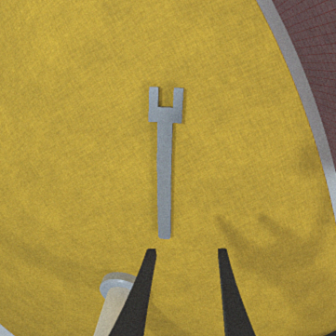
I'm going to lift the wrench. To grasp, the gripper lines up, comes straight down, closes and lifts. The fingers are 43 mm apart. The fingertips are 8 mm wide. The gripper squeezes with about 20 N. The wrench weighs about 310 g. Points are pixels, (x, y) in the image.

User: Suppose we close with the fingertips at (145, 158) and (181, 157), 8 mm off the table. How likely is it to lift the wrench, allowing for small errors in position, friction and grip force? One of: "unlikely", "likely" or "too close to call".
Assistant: too close to call
